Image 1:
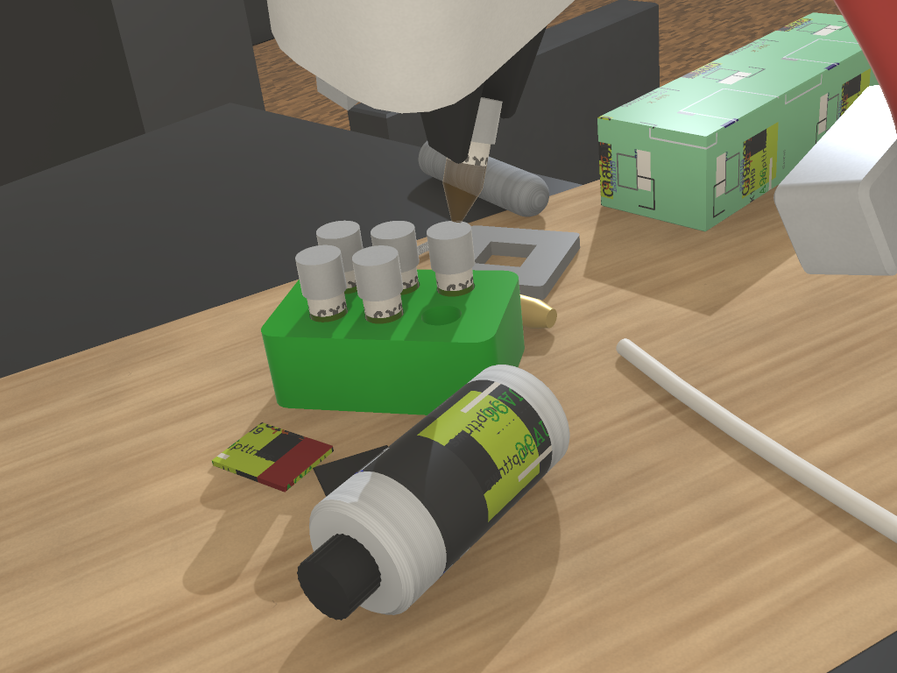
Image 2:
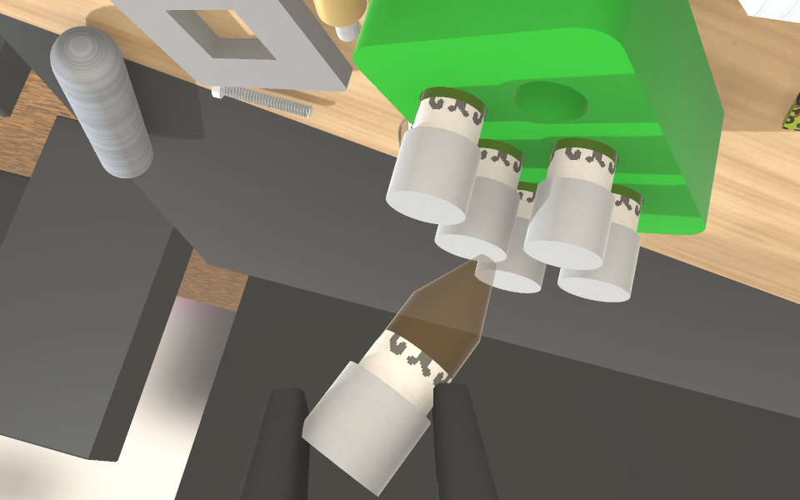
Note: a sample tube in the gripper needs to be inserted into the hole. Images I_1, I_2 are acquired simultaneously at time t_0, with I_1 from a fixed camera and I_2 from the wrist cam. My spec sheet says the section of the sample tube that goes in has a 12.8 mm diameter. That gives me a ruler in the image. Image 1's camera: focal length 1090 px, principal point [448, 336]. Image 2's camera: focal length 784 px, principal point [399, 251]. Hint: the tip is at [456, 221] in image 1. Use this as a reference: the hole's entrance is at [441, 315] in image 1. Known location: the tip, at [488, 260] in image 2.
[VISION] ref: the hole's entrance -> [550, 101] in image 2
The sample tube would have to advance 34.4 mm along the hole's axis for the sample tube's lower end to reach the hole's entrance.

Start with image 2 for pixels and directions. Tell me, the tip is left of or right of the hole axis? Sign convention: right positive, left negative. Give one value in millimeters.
-4.0
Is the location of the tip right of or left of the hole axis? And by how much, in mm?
Left, 4.0 mm
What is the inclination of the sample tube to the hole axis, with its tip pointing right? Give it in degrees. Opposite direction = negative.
22
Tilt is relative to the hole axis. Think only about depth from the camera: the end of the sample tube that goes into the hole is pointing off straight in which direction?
Away from the camera
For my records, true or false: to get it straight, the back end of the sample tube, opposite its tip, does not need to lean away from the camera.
False
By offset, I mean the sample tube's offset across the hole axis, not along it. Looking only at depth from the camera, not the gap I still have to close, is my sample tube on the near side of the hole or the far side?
It's on the near side.
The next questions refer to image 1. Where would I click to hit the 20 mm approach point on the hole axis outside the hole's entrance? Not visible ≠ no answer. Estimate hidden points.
[434, 261]
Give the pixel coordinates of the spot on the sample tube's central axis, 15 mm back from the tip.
[464, 174]
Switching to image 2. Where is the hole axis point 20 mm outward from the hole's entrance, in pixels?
[527, 202]
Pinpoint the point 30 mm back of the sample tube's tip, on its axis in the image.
[374, 413]
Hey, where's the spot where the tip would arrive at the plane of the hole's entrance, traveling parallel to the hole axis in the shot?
[533, 74]
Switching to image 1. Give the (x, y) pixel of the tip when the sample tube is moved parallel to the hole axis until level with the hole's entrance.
[467, 316]
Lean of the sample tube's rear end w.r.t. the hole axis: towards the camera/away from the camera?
Away
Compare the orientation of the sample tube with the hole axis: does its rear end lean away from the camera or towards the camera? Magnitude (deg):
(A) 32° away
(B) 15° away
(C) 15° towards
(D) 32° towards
B
